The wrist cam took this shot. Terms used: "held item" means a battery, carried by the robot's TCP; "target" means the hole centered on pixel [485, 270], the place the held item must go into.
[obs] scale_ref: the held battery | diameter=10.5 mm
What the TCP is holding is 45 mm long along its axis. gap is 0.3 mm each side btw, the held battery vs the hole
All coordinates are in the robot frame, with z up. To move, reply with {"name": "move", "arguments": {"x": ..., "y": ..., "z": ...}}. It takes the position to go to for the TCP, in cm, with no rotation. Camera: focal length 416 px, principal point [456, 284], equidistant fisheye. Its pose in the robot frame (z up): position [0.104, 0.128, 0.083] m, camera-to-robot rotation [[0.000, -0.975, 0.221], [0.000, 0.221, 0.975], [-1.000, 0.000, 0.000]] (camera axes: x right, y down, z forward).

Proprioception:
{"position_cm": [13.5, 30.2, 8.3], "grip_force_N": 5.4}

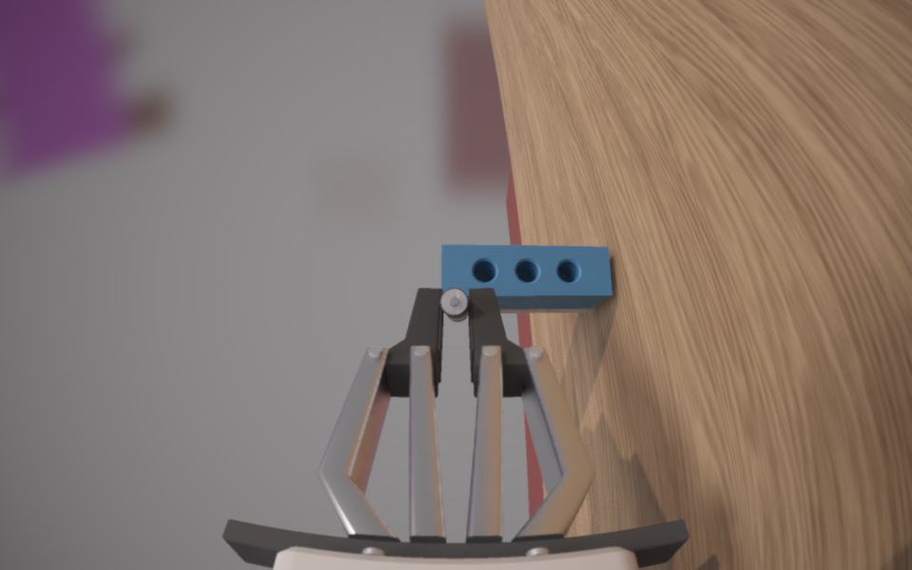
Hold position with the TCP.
{"name": "move", "arguments": {"x": 13.5, "y": 30.2, "z": 8.3}}

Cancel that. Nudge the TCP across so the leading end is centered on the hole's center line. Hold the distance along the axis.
{"name": "move", "arguments": {"x": 15.5, "y": 30.2, "z": 7.0}}
